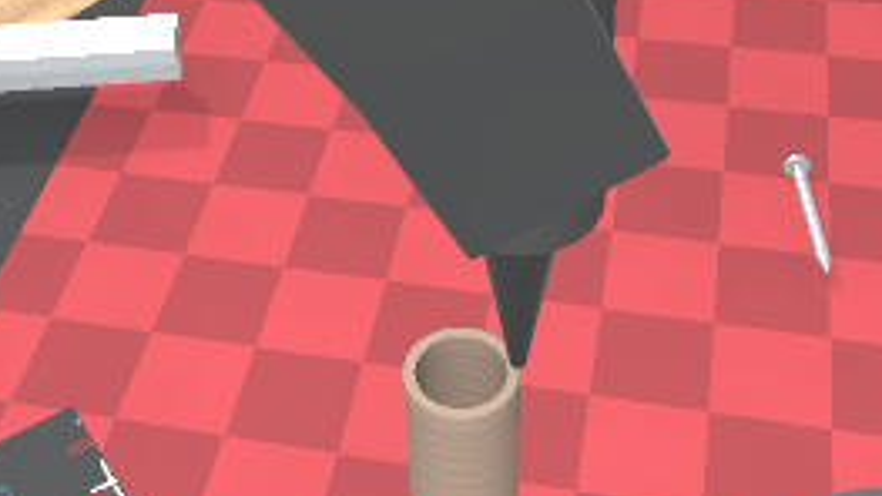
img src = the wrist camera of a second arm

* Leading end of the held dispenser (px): (517, 361)
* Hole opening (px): (460, 371)
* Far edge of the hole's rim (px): (461, 336)
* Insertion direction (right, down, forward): [0.08, 0.79, 0.61]
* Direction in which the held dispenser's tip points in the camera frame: [0.07, 0.79, 0.61]
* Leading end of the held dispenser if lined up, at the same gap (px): (460, 371)
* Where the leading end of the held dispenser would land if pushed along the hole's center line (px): (517, 362)
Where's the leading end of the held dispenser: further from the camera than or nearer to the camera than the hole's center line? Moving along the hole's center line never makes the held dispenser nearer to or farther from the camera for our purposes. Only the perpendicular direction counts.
Further
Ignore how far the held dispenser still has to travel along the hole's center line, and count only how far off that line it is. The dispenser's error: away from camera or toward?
Away from the camera.
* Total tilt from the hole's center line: 0°
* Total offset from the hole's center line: 7 mm
